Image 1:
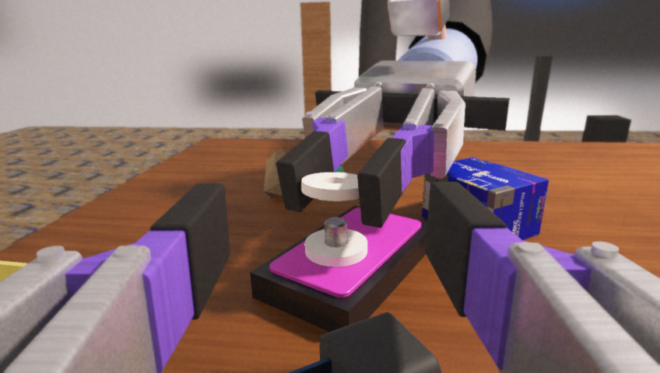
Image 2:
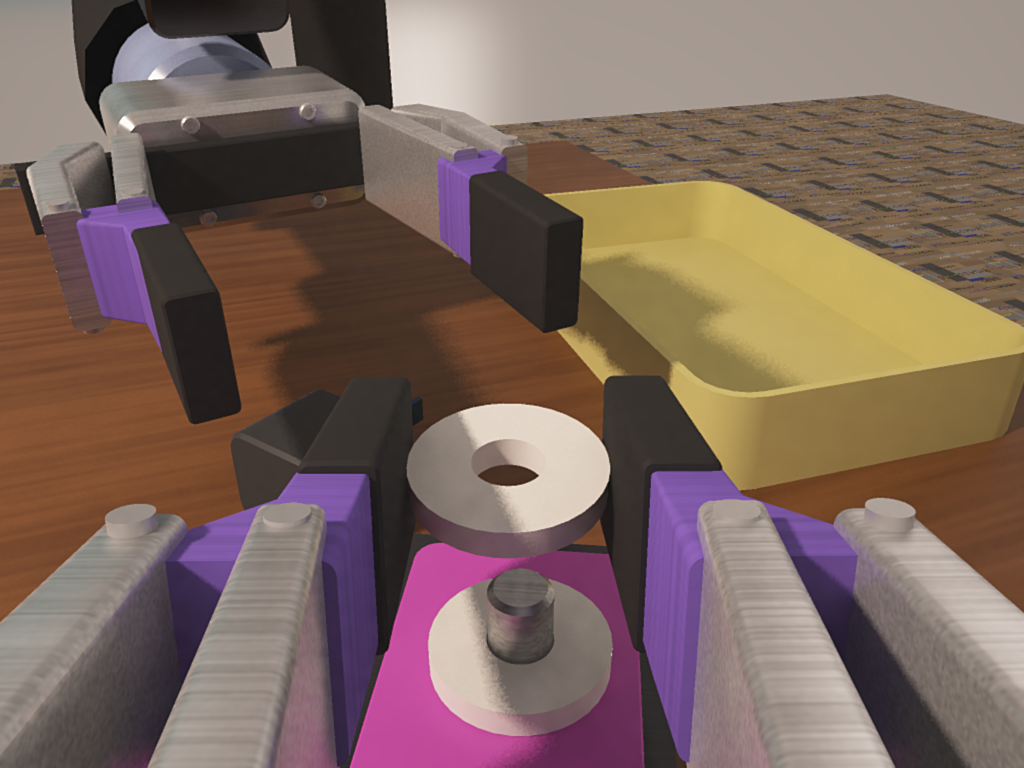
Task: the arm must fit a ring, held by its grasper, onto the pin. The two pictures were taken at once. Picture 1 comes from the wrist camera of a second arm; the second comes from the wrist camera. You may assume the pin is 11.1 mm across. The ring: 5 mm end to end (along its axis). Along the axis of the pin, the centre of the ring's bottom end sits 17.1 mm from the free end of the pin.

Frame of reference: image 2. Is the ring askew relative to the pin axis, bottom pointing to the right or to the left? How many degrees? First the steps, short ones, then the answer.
Bottom at (508, 487)
10 mm back along its center line: (508, 437)
If it were straight, that would be at (508, 433)
The difference has a component of 0.1 px to the right
At about 6.63 px/mm, that's 0.1 / 6.63 = 0.0 mm
Its top leans asin(0.0 / 10) = 0° that way
Answer: 0°

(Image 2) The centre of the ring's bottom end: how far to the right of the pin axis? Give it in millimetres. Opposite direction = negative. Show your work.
Bottom at (508, 487), pin at (520, 587)
Gap along the axis ≈ 17.1 mm
Pushed straight on, it lands at (508, 571)
Its miss has a component of 12.1 px to the left
Scale that way ≈ 6.06 px/mm
Offset = 12.1 / 6.06 = 2.0 mm
Answer: -2.0

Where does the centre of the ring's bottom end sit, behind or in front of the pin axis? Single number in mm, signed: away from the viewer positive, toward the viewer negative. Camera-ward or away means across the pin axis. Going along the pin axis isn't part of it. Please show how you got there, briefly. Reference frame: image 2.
Image 2: bottom at (508, 487), pin at (520, 587)
Image 1: bottom at (335, 191), pin at (335, 220)
Let g be the gap along the axis, d the offset away from image 2's camera, and s the offset to the right in image 2
s ≈ -2.0 mm
In image 2 it looks 15.2 mm out along the axis: 0.74 g + 0.68 d + 0.01 s = 15.2
In image 1 it looks 13.8 mm out along the axis: 0.91 g - 0.37 d + 0.2 s = 13.8
Solving: g = 17.1 mm, d = 3.7 mm
Answer: 3.7
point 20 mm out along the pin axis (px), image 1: (335, 182)
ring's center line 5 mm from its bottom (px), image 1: (335, 180)
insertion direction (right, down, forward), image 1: [0.02, 0.94, 0.34]
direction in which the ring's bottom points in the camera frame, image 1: [-0.02, 0.96, 0.27]
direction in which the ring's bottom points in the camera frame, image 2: [0.00, 0.83, 0.55]
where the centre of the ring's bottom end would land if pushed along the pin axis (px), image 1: (335, 224)
